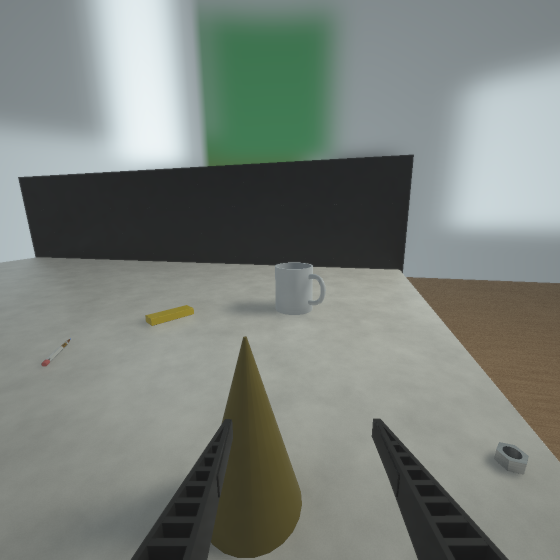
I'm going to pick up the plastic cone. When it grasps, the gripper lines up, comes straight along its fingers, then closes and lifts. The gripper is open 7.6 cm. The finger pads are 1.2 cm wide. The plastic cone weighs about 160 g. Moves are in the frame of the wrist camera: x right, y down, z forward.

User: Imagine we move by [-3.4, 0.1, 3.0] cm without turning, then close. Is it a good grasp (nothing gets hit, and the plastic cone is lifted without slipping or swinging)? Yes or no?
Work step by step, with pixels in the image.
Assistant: Open fingertips: [188, 404] and [304, 403]
Their height above the table: 8.1 cm
Way in: clear.
The fingers overlap it by 1.3 cm from their tips.
Width at the pads: 2.9 cm
Once gripped, the pads press on it about 20° from head-on.
Weight: about 160 g
Center of mass: [250, 461]
The pads can hold that.
Answer: Yes

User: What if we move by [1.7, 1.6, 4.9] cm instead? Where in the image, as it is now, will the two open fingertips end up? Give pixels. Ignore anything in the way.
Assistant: [267, 414] and [373, 413]

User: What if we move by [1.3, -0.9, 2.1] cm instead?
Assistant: [259, 395] and [382, 394]

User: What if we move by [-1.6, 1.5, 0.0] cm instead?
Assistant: [203, 456] and [342, 455]

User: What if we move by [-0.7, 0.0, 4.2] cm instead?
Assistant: [233, 395] and [342, 395]

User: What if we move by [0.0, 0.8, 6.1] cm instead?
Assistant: [246, 395] and [345, 395]

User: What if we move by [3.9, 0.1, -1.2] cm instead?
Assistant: [305, 441] and [457, 441]

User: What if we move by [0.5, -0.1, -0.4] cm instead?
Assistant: [240, 430] and [383, 429]
